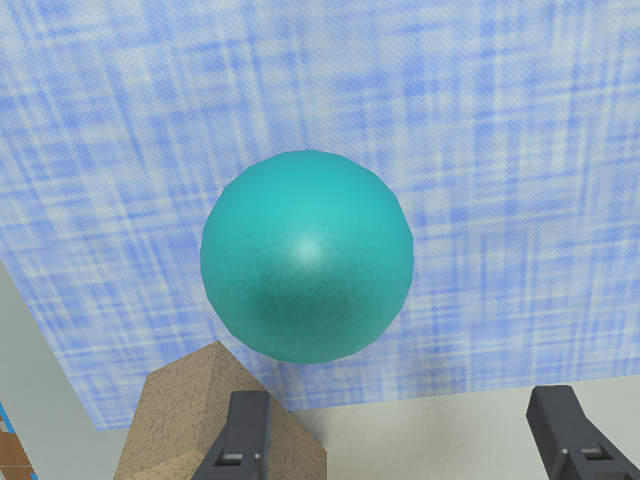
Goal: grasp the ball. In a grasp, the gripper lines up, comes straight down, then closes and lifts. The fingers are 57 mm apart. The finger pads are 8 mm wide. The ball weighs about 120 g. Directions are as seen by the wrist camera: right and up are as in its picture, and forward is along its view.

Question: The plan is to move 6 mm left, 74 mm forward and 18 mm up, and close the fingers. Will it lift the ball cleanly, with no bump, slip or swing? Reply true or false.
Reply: false
